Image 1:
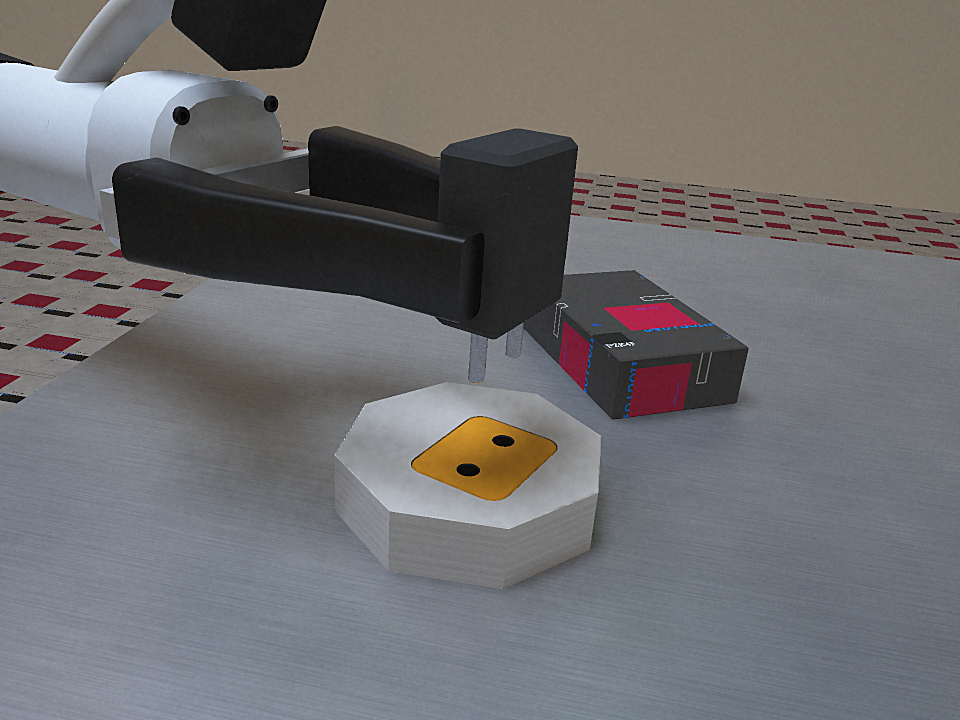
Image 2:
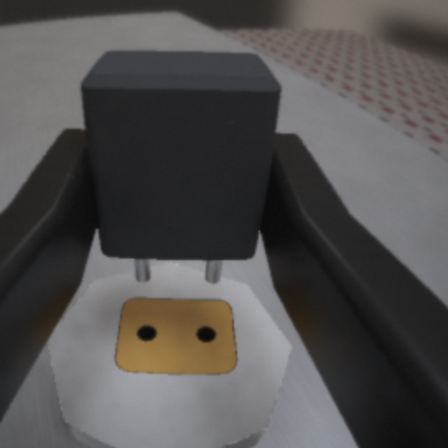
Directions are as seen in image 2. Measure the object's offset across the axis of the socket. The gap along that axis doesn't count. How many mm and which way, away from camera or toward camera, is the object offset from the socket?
0.6 mm away from the camera.
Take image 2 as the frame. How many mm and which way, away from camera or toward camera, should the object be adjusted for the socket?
0.6 mm toward the camera.
